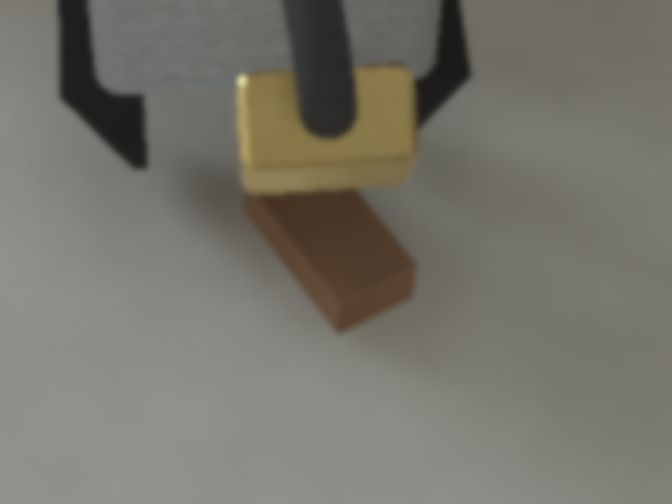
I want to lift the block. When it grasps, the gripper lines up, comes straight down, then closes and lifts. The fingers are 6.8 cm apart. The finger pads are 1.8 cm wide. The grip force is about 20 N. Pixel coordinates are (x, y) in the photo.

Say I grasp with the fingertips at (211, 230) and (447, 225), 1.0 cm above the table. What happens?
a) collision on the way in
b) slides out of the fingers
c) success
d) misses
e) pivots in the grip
c
